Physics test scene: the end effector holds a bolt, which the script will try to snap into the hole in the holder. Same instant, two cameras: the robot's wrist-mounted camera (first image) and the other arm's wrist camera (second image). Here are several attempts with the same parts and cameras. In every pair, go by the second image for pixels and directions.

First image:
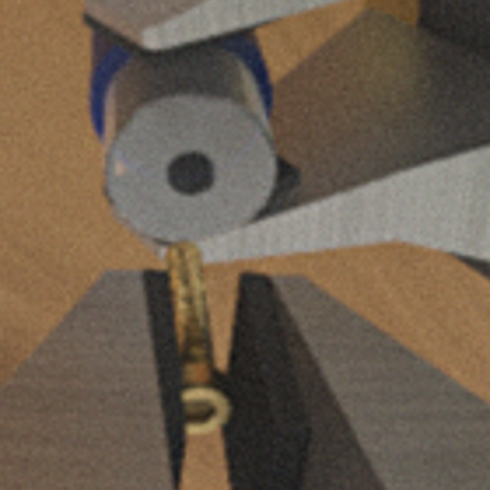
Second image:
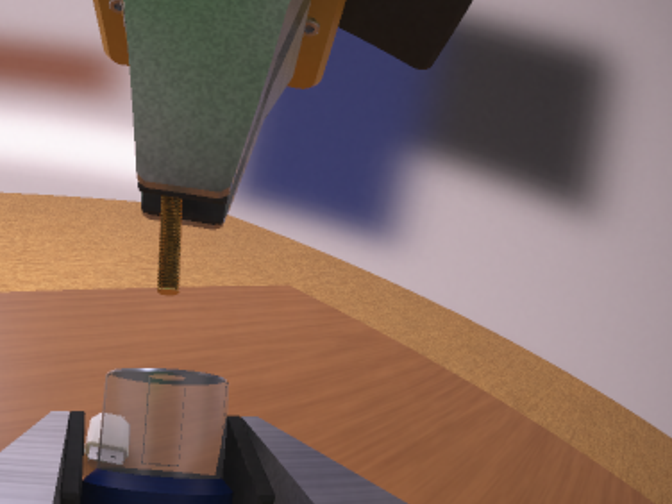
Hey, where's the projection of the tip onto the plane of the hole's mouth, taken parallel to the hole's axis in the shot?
(162, 378)

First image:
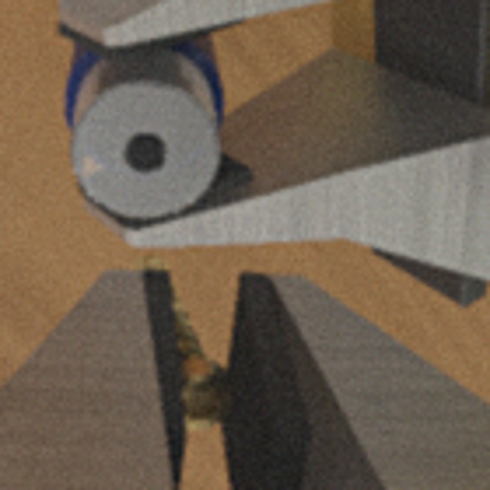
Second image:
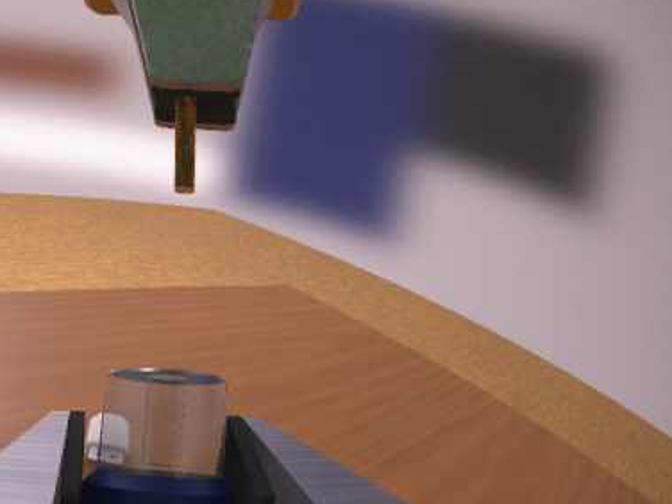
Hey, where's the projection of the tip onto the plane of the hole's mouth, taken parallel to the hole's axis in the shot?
(176, 377)

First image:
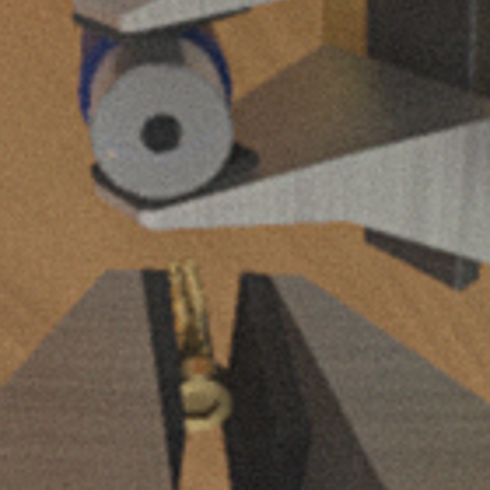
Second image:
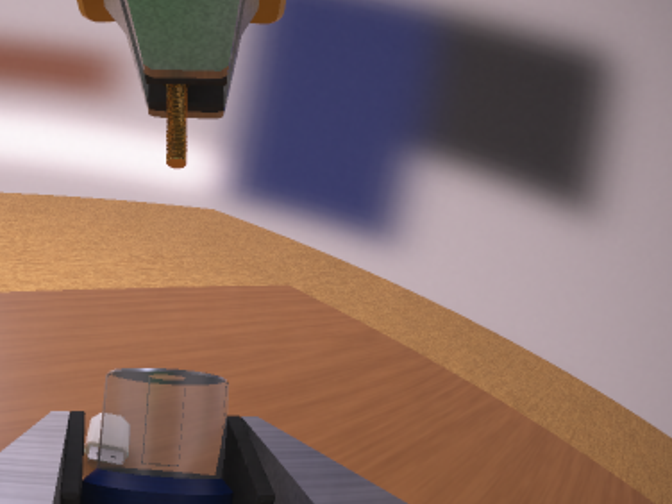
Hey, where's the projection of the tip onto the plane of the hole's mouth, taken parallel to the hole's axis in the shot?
(167, 377)

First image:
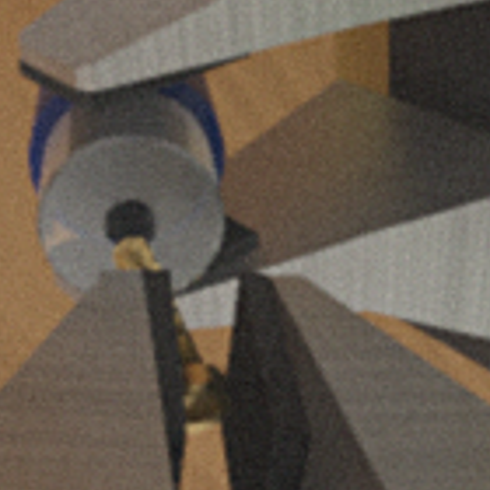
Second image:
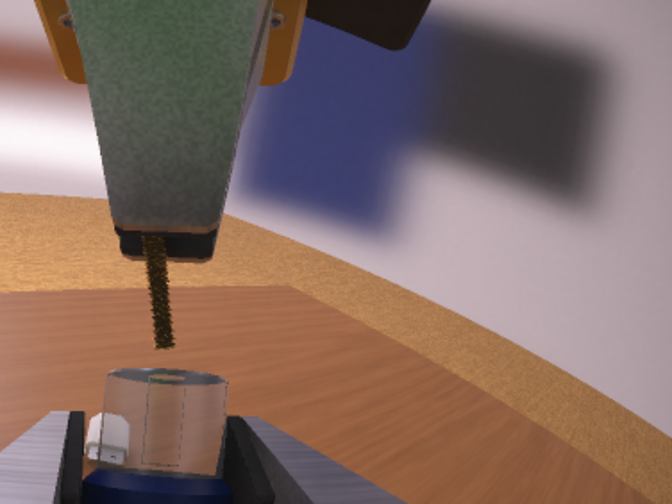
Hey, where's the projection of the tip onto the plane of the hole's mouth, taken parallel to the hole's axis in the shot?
(163, 377)

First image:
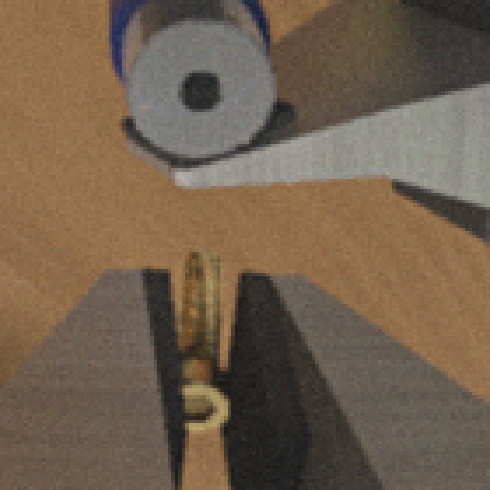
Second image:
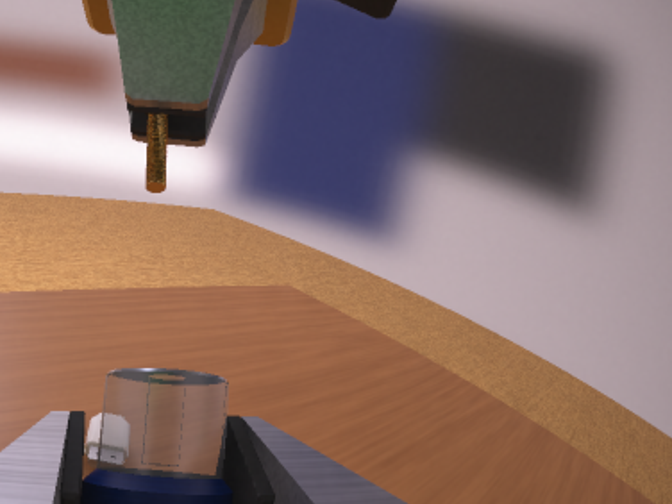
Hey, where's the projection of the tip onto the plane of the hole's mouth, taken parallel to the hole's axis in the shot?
(144, 377)
